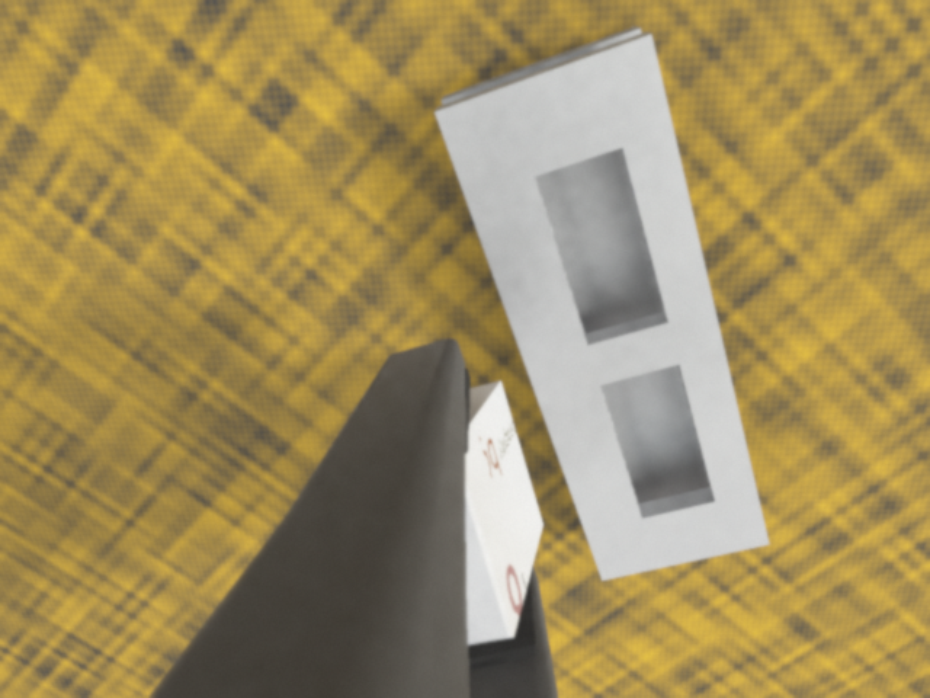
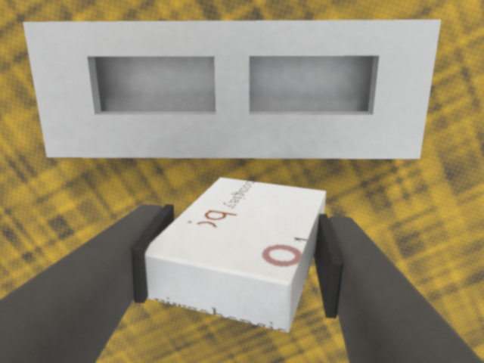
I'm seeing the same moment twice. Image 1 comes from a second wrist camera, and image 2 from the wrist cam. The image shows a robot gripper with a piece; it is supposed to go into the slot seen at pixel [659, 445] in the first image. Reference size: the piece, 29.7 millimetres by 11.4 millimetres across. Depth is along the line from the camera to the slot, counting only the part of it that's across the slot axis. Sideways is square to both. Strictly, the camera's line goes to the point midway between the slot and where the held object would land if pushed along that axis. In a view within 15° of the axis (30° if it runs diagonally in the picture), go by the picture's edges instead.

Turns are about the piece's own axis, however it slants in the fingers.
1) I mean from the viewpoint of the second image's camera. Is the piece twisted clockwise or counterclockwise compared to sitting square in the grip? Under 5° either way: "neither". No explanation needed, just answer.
neither
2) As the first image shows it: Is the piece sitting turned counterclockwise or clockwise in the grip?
Counterclockwise
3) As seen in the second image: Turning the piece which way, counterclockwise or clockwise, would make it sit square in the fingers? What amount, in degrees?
2° clockwise
